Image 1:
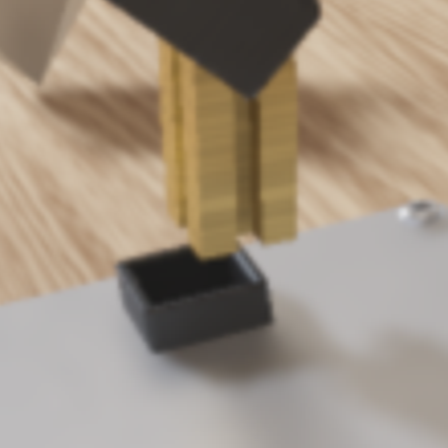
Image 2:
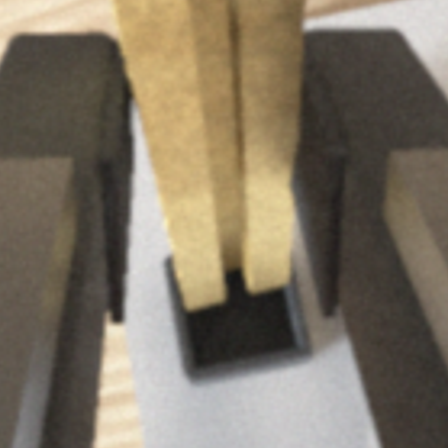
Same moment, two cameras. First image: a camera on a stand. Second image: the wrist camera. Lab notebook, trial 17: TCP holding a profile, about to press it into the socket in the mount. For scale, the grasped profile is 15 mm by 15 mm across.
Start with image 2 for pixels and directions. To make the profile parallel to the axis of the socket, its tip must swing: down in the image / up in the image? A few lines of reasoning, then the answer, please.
Tip at (224, 248)
50 mm back along its center line: (205, 71)
If it were straight, that would be at (178, 123)
The difference has a component of 52.3 px up in the image
At about 9.29 px/mm, that's 52.3 / 9.29 = 5.6 mm
Its tail end leans asin(5.6 / 50) = 6° that way, so its tip points down in the image
Answer: up

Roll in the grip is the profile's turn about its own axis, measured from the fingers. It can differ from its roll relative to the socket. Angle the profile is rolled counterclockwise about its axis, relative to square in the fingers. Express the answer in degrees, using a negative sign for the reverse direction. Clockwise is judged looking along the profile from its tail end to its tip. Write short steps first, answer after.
Across its tip, its midline runs from (174, 261) to (274, 235)
Square in the fingers, that would run from (173, 251) to (276, 245)
So it's rolled about 12° counterclockwise
Answer: +12

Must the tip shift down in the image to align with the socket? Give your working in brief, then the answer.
Tip at (224, 248), socket at (236, 304)
Gap along the axis ≈ 5.4 mm
Pushed straight in, it lands at (227, 257)
Its miss has a component of 47.2 px up in the image
Scale that way ≈ 6.59 px/mm
Offset = 47.2 / 6.59 = 7.2 mm
Answer: yes

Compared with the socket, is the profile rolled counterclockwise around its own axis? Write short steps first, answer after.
Across its tip, its midline runs from (174, 261) to (274, 235)
Matched to the socket, that would run from (173, 258) to (275, 238)
So it's rolled about 4° counterclockwise
Answer: yes

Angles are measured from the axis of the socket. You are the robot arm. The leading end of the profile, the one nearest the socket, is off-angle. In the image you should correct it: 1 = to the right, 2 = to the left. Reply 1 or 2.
1

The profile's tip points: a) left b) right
a
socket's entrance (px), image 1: (190, 270)
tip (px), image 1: (231, 226)
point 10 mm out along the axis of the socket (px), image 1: (179, 208)
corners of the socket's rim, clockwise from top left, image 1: (127, 262), (225, 238), (254, 279), (153, 304)
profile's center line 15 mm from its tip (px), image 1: (228, 130)
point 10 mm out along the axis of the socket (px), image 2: (230, 290)
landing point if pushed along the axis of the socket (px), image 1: (237, 259)
